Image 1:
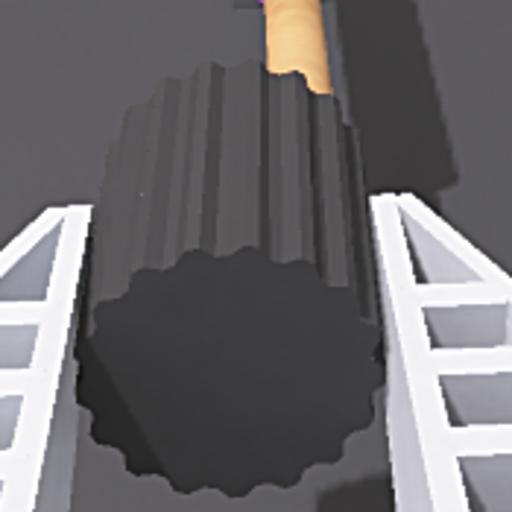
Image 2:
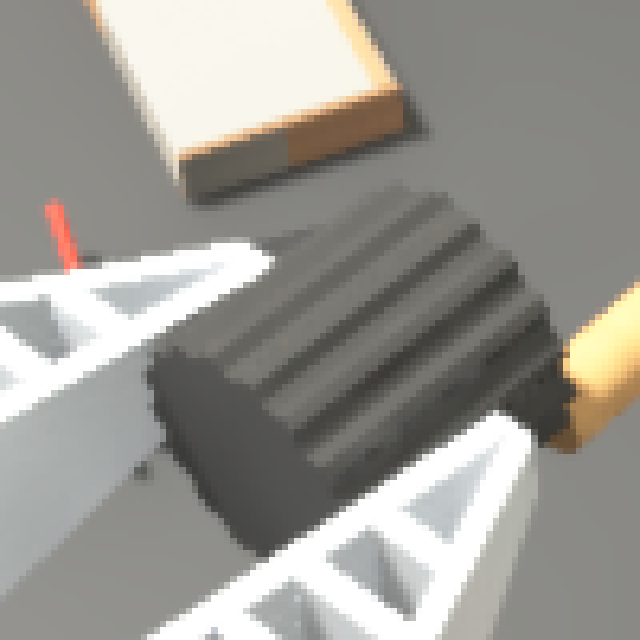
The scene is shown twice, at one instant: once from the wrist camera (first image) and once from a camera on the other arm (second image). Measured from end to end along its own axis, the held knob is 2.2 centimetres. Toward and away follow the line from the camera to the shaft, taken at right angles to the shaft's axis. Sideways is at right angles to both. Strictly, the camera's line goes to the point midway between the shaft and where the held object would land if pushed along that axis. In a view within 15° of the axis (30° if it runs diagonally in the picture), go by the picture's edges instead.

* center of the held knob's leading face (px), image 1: [236, 170]
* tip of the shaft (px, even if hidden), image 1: [312, 236]
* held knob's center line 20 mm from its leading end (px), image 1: [230, 354]
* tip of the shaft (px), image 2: [546, 419]
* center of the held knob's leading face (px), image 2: [468, 310]
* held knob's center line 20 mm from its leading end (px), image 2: [271, 461]
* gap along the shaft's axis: 0.5 mm
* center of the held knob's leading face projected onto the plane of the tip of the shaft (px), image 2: [472, 307]
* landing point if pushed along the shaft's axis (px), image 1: [236, 166]
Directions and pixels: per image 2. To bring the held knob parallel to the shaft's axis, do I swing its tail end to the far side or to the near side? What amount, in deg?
near side, 1 deg
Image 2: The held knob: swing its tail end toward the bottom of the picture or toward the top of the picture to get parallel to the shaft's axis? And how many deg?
down, 1 deg
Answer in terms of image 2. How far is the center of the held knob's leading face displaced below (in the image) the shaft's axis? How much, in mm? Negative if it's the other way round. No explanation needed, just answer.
-10.2
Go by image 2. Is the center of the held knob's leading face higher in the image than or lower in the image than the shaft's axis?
higher
